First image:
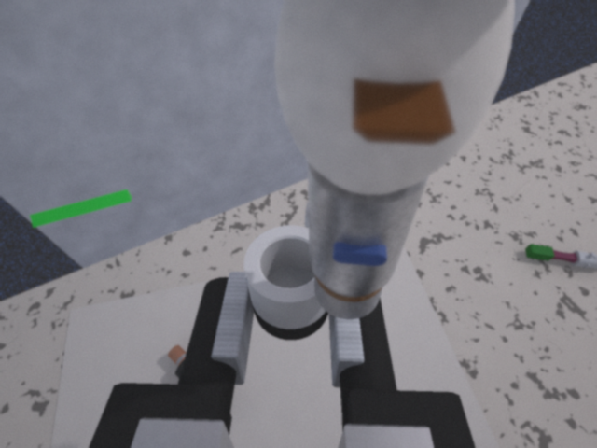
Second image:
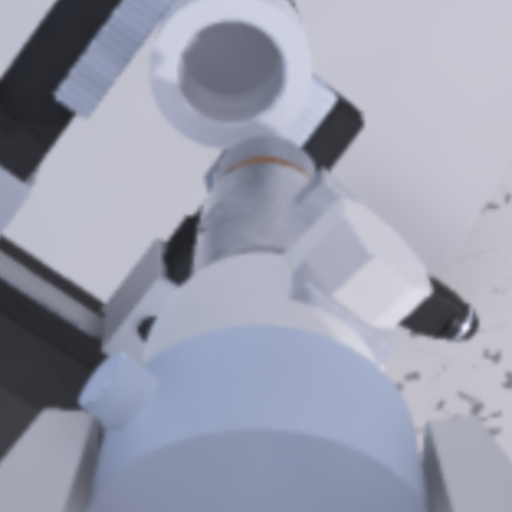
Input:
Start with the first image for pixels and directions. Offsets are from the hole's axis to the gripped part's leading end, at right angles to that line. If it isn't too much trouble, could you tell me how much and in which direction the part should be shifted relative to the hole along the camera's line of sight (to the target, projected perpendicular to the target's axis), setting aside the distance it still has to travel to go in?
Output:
8.6 mm away from the camera

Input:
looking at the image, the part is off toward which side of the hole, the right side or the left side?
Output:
the right side

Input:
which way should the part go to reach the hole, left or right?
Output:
left

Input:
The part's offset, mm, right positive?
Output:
14.3 mm

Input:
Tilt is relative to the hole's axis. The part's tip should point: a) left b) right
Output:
a

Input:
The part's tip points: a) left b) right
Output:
b

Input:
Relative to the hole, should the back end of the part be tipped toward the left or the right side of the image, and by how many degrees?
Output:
Toward the right side, 2 degrees

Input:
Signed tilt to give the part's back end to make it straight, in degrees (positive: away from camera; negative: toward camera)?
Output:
+2°

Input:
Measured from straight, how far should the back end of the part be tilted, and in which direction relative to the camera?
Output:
2°, away from the camera

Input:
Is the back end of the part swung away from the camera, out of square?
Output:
No
